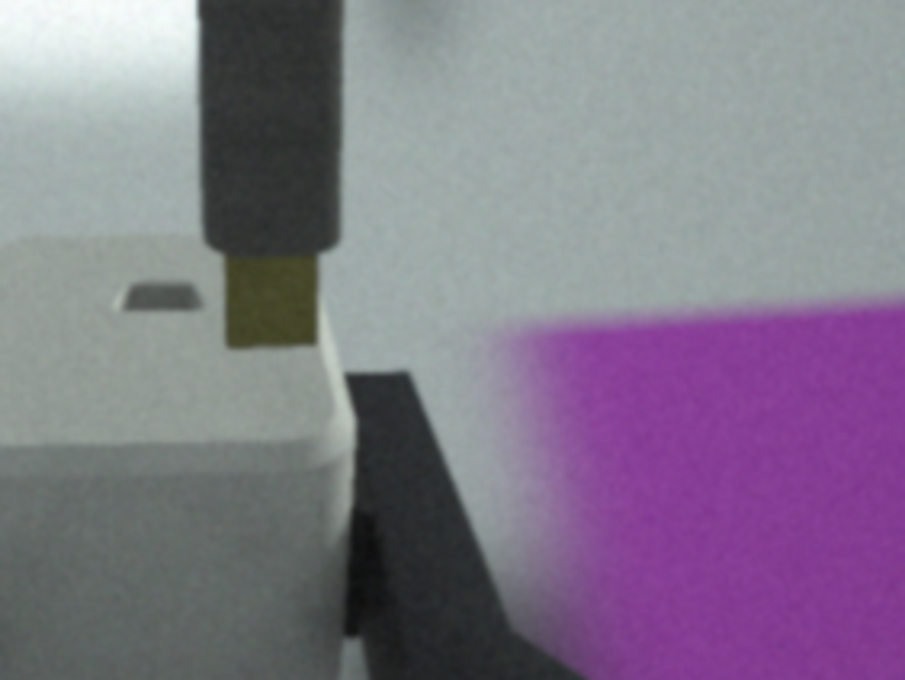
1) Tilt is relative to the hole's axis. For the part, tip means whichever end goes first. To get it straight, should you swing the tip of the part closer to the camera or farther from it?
farther

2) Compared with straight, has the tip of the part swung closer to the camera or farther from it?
closer

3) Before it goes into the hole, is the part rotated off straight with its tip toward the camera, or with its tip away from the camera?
It's rotated with its tip toward the camera.

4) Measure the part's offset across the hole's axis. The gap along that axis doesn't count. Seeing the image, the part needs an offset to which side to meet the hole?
The left

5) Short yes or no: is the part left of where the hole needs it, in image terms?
No

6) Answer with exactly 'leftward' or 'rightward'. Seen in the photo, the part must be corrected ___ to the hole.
leftward

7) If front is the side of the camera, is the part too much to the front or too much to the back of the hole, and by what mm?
Too much to the front, 16 mm.
